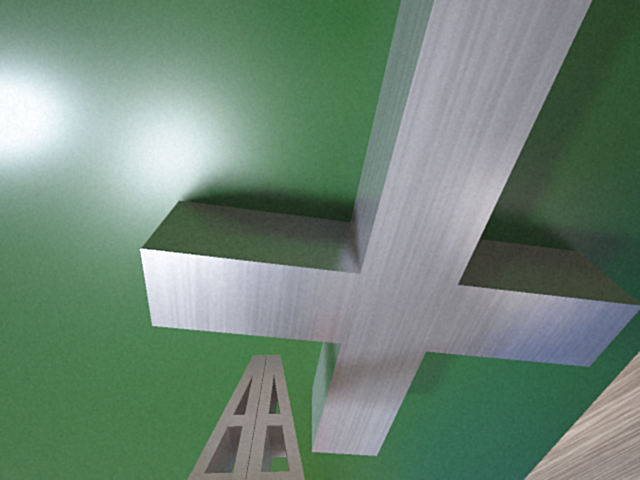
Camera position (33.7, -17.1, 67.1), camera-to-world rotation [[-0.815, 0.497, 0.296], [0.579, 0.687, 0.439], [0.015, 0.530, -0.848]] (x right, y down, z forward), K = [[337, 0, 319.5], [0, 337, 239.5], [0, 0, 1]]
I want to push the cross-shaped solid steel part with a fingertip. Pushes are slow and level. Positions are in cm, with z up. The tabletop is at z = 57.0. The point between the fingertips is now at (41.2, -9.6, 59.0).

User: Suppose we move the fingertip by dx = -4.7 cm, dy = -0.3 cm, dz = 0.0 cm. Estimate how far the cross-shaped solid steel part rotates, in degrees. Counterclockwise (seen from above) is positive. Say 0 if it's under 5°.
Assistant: 0
